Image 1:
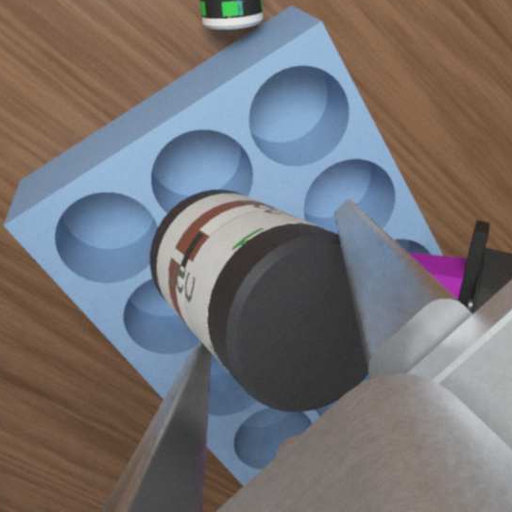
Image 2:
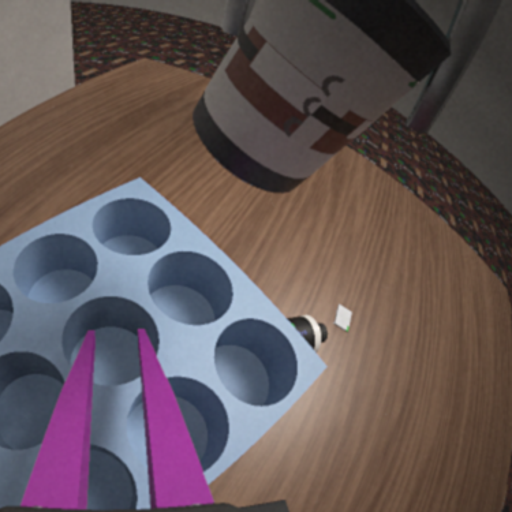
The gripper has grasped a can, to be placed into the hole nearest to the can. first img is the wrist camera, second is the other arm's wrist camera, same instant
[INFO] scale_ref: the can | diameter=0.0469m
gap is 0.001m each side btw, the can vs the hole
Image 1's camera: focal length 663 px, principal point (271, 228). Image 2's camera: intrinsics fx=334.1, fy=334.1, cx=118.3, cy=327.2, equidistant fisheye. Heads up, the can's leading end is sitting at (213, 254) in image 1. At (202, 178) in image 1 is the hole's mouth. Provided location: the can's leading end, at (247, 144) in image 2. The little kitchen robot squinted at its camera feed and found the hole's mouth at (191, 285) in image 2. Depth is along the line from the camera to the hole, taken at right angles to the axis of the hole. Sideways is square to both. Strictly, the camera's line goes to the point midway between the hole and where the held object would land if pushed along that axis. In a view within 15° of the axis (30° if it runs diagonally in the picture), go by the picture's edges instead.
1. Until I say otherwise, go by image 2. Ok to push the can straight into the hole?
Not yet. Tilt the can's rear end 17° left and 5° farther from the camera, pivoting on its leading end. Shift the can 2 mm left and 8 mm closer to the camera. Then slide it straight in.
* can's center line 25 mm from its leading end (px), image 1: (239, 272)
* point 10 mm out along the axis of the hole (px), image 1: (205, 186)
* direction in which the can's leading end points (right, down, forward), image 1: [-0.41, -0.20, 0.89]
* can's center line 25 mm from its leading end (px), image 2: (286, 99)
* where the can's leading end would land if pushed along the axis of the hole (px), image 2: (198, 276)
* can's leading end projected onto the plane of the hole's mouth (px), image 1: (190, 168)
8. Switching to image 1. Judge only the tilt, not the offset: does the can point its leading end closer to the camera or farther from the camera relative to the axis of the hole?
farther
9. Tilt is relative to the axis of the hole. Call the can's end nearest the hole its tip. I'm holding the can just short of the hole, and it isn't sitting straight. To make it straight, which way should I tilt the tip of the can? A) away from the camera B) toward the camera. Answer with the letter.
B
